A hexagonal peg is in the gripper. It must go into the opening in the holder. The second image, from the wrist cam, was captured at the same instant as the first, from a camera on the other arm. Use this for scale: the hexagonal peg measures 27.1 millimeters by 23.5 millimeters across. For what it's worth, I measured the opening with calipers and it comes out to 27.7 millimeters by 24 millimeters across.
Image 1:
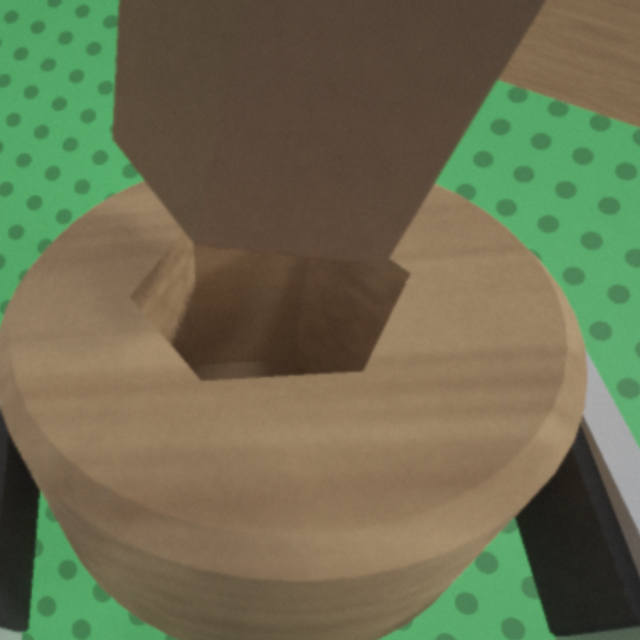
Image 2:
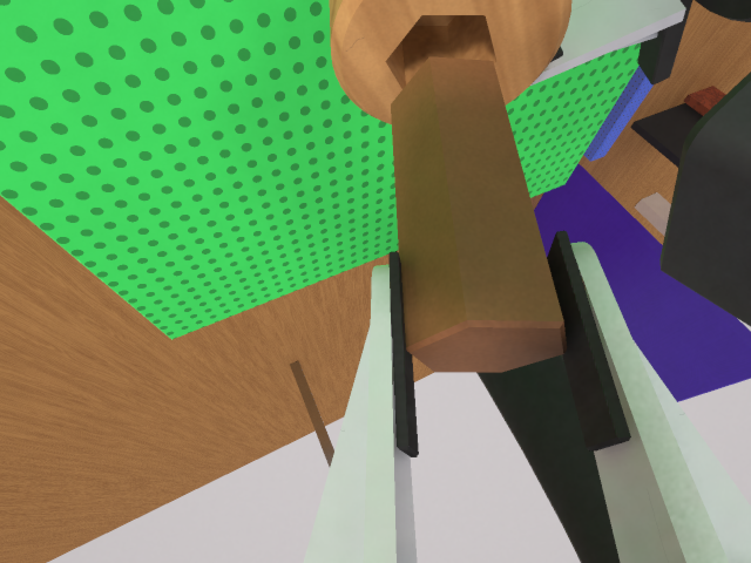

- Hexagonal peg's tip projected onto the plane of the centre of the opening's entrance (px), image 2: (441, 61)
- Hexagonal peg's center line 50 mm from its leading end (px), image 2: (478, 295)
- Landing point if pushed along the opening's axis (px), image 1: (265, 285)
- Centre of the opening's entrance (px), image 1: (265, 285)
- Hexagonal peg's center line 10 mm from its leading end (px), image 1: (317, 29)
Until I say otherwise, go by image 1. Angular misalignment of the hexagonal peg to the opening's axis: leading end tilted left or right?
Left
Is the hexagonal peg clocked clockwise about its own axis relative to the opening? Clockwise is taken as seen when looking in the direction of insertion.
Yes
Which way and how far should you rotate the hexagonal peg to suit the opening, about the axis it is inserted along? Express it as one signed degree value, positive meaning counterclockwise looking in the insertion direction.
+2°
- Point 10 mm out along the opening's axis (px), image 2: (446, 94)
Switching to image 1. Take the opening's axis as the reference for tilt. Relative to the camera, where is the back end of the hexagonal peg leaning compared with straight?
Toward the camera
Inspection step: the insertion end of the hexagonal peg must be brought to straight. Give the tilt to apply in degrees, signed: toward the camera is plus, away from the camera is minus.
2°
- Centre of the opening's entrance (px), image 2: (441, 61)
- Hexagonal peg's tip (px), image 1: (274, 163)
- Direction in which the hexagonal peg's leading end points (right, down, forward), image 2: [-0.02, -0.88, 0.48]
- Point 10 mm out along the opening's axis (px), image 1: (271, 197)
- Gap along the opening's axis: 13.1 mm
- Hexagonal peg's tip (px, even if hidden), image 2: (447, 105)
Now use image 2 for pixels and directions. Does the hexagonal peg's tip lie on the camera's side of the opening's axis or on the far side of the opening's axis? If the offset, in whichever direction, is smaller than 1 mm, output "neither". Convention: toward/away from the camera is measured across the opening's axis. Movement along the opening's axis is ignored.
neither
